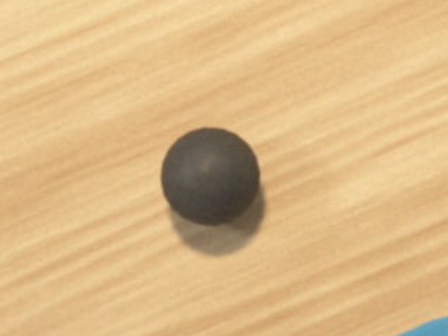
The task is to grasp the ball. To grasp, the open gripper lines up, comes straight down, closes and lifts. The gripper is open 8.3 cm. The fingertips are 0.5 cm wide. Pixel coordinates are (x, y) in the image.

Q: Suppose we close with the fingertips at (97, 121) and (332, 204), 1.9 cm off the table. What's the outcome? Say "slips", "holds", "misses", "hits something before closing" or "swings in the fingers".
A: holds
